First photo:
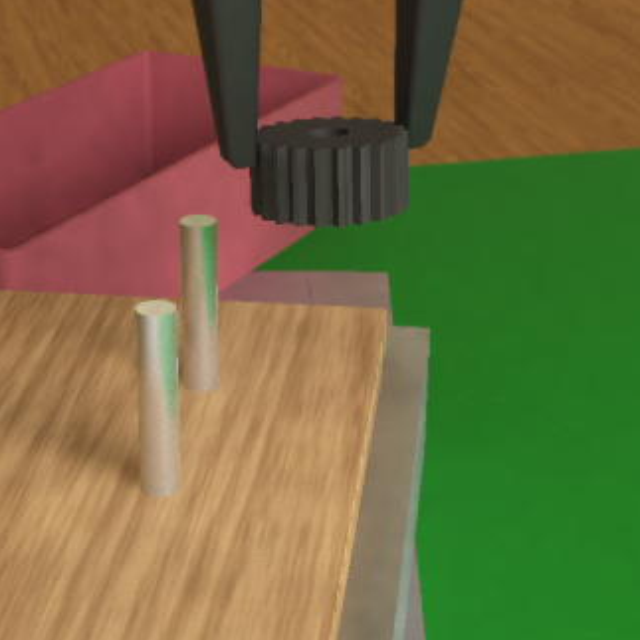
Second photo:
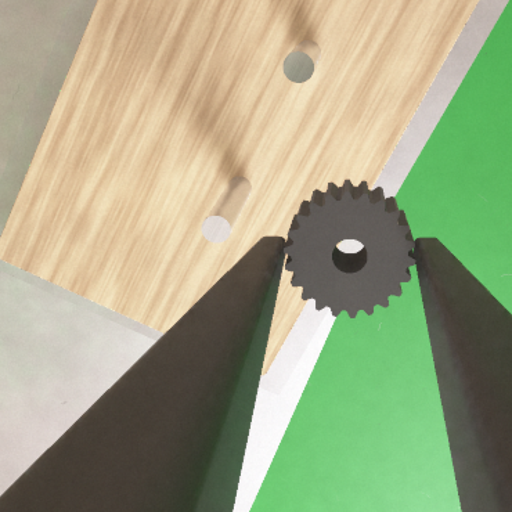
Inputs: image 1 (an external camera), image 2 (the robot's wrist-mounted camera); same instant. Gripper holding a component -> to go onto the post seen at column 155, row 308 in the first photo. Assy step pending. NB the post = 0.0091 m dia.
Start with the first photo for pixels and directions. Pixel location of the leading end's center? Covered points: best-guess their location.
(329, 207)
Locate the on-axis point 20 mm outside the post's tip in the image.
(153, 220)
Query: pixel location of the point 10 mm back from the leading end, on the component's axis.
(328, 163)
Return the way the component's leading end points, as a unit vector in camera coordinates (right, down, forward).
[0.04, 0.93, 0.36]
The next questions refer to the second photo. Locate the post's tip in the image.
(216, 229)
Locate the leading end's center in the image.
(350, 237)
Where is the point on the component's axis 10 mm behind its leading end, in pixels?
(349, 248)
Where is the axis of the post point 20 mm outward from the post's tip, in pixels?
(201, 254)
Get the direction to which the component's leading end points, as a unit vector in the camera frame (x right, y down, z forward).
[-0.01, -0.20, 0.98]
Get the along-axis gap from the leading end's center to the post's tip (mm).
16.4
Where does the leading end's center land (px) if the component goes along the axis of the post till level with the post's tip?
(350, 218)
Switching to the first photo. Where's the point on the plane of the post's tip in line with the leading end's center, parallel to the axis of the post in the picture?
(328, 277)
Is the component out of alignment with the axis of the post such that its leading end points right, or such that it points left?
Right
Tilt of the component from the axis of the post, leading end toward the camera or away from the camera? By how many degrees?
5° toward
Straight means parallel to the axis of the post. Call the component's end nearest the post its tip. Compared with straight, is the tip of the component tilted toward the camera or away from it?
The tip is tilted 5° toward the camera.
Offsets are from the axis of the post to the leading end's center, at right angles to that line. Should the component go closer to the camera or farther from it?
Closer
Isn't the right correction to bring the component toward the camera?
Yes
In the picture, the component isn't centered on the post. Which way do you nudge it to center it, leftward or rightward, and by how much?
Leftward, 38.1 mm
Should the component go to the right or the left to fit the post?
It should go to the left.
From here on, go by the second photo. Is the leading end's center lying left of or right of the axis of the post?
Right
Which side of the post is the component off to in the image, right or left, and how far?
Right, 39.0 mm
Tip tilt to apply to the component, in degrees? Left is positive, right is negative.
+2°
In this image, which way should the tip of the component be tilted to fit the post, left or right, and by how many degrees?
Left, 2 degrees
